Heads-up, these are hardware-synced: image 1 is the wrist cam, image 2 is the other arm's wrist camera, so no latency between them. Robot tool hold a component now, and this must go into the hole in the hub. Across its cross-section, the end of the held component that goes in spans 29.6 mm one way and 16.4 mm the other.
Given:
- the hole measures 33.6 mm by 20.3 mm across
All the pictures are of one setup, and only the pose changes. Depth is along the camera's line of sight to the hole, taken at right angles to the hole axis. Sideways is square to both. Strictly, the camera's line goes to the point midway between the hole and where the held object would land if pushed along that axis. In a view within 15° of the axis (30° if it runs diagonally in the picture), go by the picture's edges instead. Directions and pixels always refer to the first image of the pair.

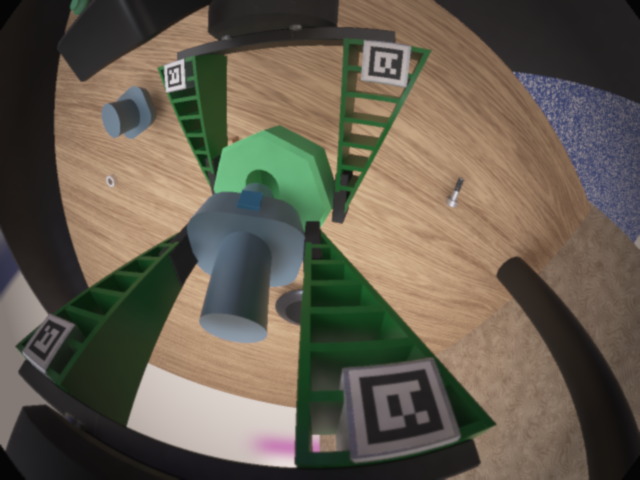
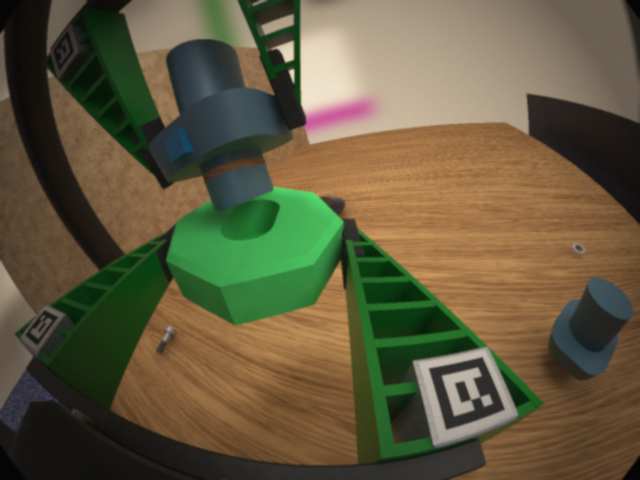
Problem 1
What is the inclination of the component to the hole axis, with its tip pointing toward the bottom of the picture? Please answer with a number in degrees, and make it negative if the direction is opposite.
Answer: -24

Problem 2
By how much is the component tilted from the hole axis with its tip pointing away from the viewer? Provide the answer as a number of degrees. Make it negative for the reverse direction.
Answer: 2

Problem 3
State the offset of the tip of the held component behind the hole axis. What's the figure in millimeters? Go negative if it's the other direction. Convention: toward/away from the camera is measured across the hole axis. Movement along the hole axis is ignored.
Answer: -0.9

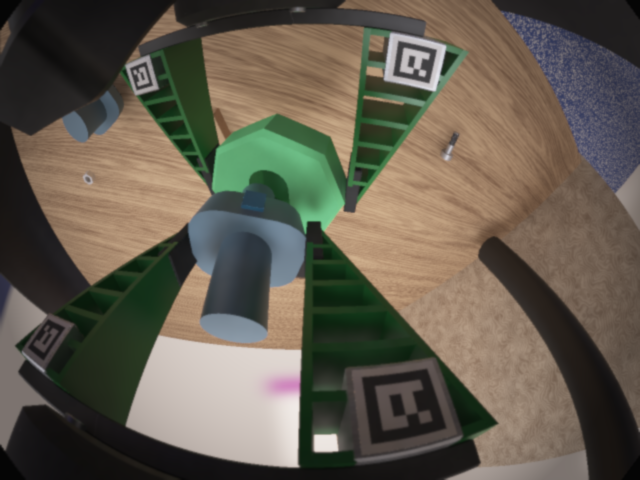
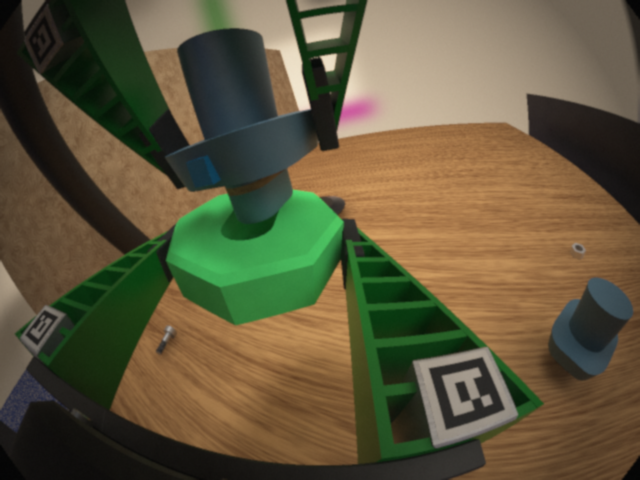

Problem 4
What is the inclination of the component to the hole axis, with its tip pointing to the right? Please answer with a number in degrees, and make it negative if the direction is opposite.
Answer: -10

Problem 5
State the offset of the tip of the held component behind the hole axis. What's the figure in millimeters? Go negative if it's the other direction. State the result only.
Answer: 5.1

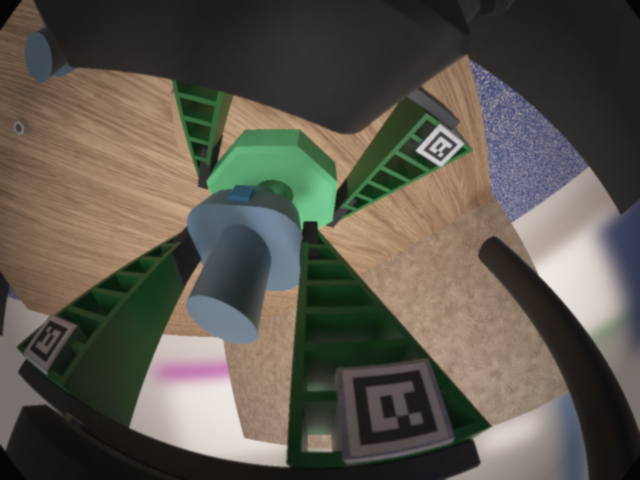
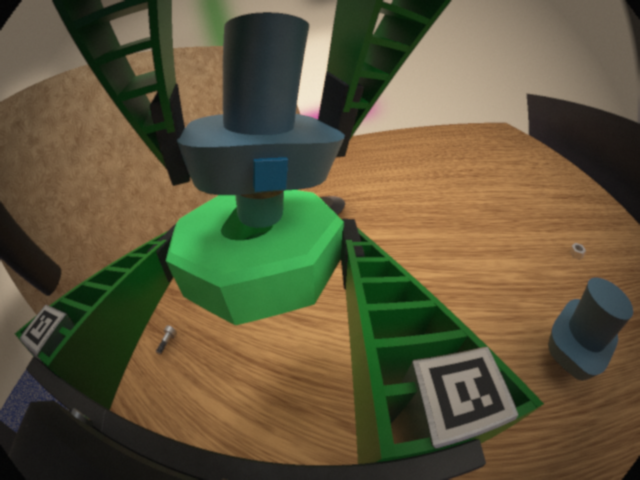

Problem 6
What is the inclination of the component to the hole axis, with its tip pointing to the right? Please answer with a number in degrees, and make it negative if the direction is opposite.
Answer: 7

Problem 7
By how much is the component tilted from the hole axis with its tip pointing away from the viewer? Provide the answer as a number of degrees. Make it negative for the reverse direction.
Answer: 5

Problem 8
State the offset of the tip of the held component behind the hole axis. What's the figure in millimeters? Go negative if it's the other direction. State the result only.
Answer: -0.6

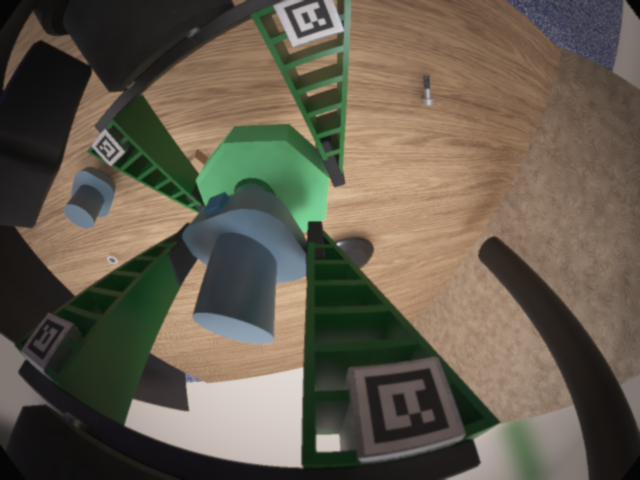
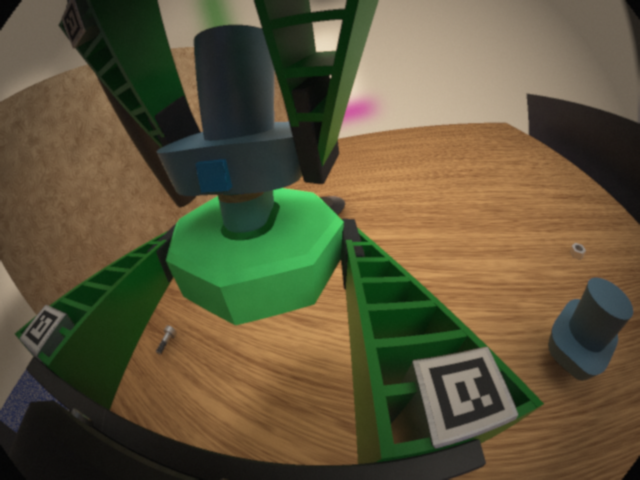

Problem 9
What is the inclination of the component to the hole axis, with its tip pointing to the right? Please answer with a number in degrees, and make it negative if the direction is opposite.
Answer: 0

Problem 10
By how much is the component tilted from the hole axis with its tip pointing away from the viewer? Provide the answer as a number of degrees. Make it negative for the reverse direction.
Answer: 0

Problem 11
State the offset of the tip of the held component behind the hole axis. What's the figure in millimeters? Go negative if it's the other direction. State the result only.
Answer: -0.6

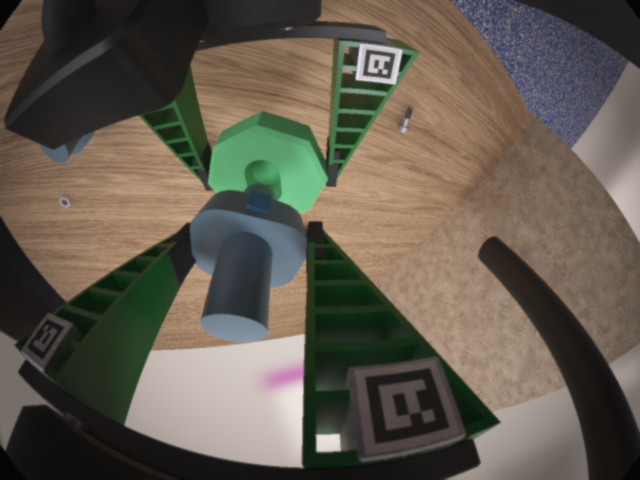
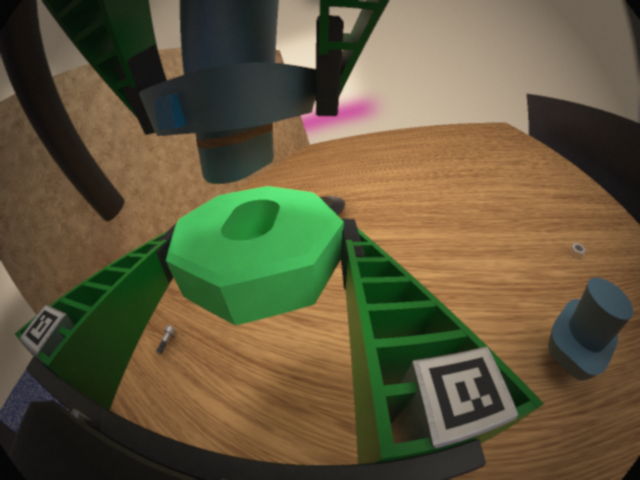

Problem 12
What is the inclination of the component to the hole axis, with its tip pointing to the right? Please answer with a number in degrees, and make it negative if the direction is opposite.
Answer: 2

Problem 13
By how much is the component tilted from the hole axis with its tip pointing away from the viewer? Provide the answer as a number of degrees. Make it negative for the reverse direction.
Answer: 2

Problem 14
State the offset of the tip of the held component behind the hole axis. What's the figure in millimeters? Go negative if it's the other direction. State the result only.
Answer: -4.1

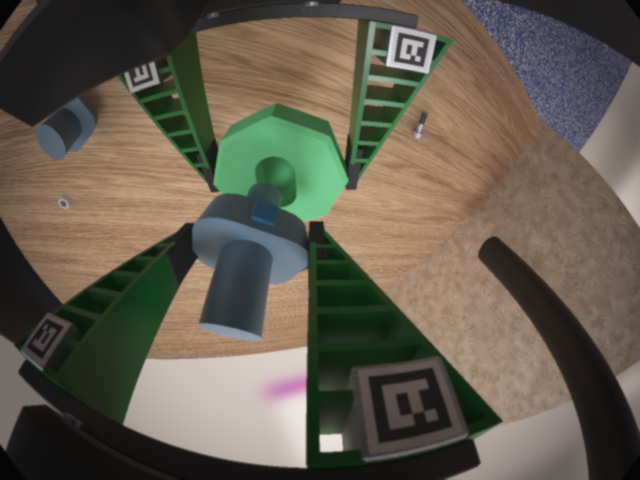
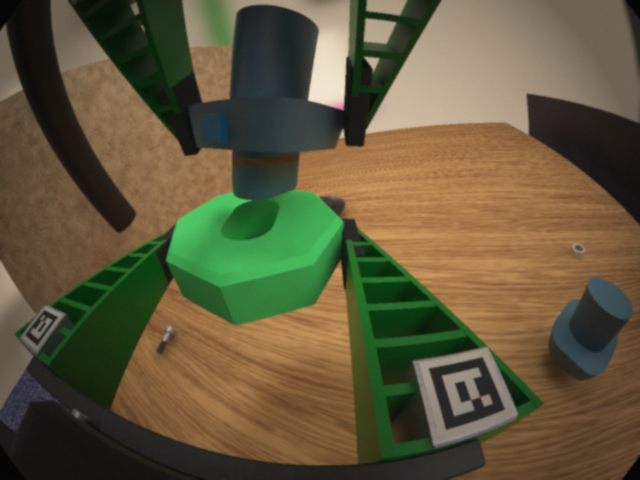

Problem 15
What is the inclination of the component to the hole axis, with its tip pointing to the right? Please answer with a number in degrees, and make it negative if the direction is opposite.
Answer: 4

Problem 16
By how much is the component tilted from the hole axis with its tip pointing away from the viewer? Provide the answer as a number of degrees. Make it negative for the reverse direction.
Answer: -8

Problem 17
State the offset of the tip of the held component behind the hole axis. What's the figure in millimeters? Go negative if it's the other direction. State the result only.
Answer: 4.7
